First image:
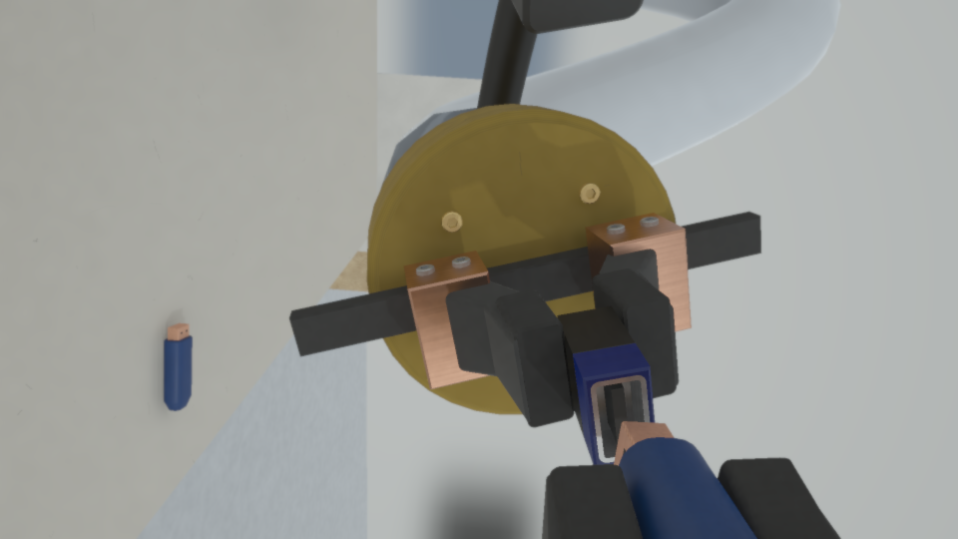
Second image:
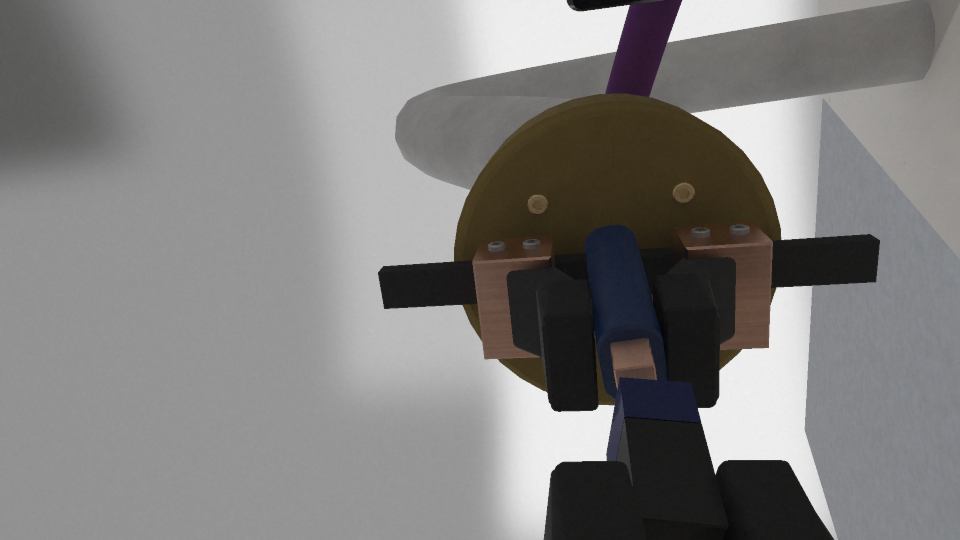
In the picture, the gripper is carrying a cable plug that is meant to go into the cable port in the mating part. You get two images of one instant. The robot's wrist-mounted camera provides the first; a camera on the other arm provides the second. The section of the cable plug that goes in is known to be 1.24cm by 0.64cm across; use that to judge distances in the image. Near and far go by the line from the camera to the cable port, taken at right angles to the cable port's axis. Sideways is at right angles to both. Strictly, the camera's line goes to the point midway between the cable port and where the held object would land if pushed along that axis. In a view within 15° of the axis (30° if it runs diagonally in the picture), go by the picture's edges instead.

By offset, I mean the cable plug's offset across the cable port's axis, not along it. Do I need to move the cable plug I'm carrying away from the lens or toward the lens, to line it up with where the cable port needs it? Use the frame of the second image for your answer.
I need to move it toward the lens.
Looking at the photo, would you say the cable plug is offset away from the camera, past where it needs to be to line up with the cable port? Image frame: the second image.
Yes
